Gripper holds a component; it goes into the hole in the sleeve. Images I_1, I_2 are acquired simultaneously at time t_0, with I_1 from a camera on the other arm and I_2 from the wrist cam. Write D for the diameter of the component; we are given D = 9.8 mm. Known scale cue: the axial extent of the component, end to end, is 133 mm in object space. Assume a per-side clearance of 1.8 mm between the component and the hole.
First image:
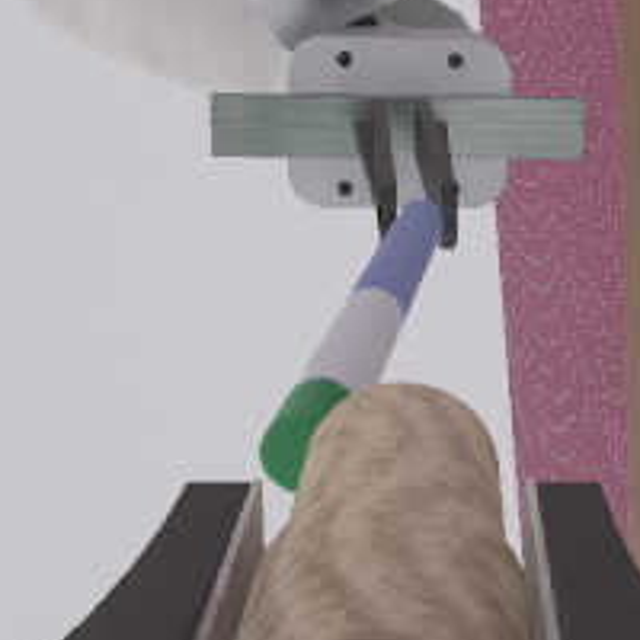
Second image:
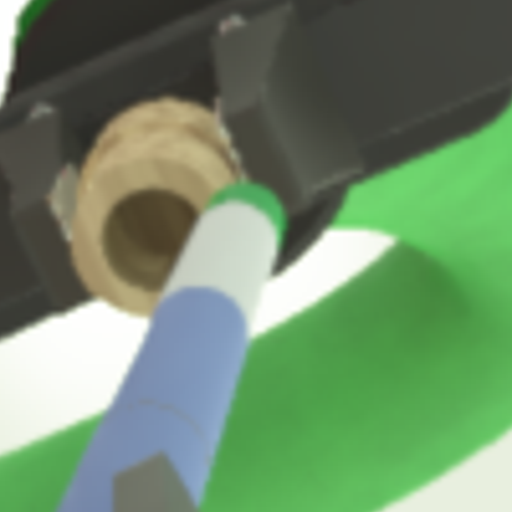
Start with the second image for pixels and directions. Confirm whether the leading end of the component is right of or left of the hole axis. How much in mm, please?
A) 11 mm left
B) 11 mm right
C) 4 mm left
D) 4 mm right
B
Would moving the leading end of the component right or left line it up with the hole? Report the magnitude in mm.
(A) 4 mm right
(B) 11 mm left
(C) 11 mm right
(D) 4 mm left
B
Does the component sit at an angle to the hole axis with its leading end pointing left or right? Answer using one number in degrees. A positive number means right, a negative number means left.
5
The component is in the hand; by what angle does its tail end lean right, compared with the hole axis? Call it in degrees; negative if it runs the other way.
-5
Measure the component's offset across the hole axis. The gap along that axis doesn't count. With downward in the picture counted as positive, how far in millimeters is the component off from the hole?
-4 mm
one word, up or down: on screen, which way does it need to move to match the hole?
down
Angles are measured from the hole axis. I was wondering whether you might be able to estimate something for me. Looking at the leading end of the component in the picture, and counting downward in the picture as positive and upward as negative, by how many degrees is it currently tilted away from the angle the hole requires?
-3°
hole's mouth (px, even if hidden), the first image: (402, 472)
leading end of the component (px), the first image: (299, 459)
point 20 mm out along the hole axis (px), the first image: (408, 402)
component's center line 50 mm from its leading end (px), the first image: (369, 323)
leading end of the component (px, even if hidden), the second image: (244, 219)
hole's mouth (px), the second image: (153, 239)
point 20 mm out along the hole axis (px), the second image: (146, 270)
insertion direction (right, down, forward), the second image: [0.07, -0.35, 0.93]
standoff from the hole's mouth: 6 mm
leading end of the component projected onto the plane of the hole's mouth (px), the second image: (244, 211)
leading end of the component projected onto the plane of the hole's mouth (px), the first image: (292, 483)
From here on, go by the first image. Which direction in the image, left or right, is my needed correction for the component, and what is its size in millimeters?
Right, 11 mm
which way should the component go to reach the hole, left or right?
right
